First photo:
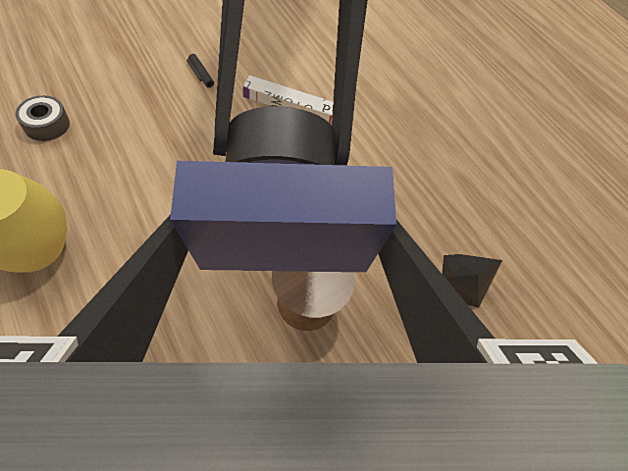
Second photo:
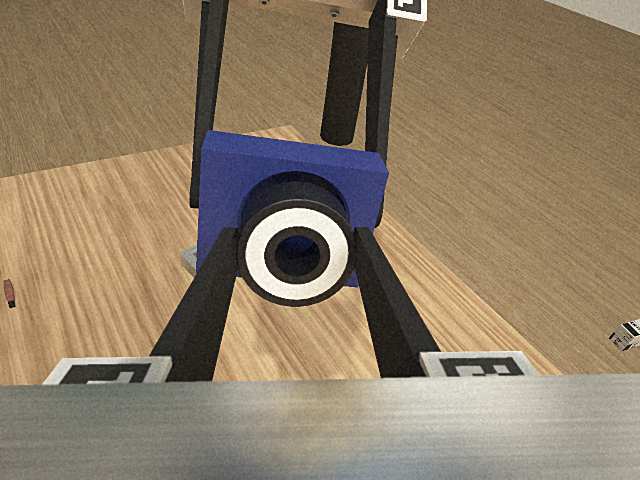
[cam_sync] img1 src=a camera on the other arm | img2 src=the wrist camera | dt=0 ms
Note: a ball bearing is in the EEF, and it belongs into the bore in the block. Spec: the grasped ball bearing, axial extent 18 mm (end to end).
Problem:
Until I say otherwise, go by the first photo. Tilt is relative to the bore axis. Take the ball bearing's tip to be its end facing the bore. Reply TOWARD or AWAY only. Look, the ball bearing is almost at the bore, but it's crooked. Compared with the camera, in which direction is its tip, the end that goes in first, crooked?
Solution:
AWAY
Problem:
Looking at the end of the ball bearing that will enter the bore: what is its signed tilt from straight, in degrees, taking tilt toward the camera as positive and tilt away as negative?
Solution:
-6°
